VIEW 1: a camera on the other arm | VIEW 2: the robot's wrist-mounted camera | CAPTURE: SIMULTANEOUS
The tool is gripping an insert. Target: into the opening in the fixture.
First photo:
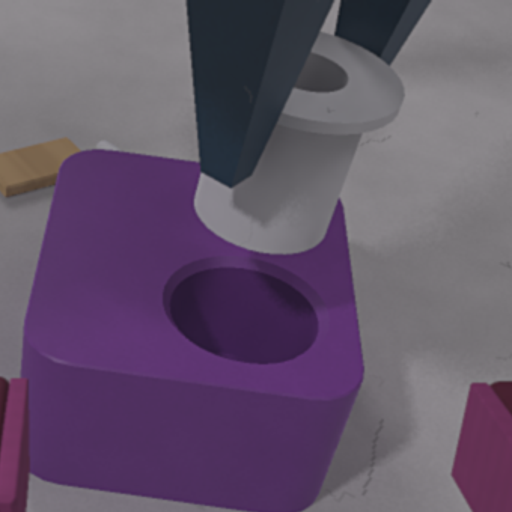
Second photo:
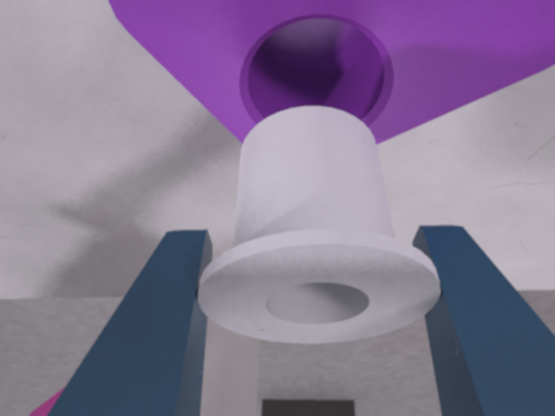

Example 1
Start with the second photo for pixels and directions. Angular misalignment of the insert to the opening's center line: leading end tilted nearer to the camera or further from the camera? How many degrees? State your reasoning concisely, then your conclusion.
Leading end at (308, 159)
20 mm back along its center line: (313, 254)
If it were straight, that would be at (309, 251)
The difference has a component of 2.5 px further from the camera
At about 3.47 px/mm, that's 2.5 / 3.47 = 0.7 mm
Its back end leans asin(0.7 / 20) = 2° that way, so its leading end points nearer to the camera
=> nearer, 2°
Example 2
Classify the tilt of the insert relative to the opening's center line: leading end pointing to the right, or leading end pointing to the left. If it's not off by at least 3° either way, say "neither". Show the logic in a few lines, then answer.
Leading end at (308, 159)
20 mm back along its center line: (313, 254)
If it were straight, that would be at (309, 251)
The difference has a component of 4.2 px to the right
At about 6.5 px/mm, that's 4.2 / 6.5 = 0.6 mm
Its back end leans asin(0.6 / 20) = 2° that way, so its leading end points to the left
=> neither
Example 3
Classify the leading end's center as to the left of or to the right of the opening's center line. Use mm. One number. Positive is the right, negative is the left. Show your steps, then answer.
Leading end at (308, 159), opening at (315, 89)
Gap along the axis ≈ 22.9 mm
Pushed straight in, it lands at (306, 85)
Its miss has a component of 8.4 px to the left
Scale that way ≈ 4.56 px/mm
Offset = 8.4 / 4.56 = 1.8 mm
=> -1.8
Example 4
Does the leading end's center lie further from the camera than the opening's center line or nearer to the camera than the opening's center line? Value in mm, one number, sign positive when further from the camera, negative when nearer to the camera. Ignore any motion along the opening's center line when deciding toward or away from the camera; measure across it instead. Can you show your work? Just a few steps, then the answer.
The second photo: leading end at (308, 159), opening at (315, 89)
The first photo: leading end at (260, 213), opening at (245, 307)
Let g be the gap along the axis, d the offset away from the second photo's camera, and s the offset to the right in the second photo
s ≈ -1.9 mm
In the second photo it looks 12.3 mm out along the axis: 0.58 g + 0.82 d + 0.01 s = 12.3
In the first photo it looks 17.3 mm out along the axis: 0.79 g - 0.22 d + 0.57 s = 17.3
Solving: g = 22.9 mm, d = -1.2 mm
=> -1.2
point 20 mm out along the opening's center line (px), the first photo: (267, 224)
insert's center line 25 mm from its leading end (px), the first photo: (299, 88)
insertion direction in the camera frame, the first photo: [-0.09, 0.70, 0.70]
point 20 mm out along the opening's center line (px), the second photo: (317, 152)
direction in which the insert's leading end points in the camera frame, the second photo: [0.00, -0.80, 0.59]
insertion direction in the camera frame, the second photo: [0.04, -0.78, 0.62]
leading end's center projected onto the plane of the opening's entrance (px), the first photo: (236, 308)
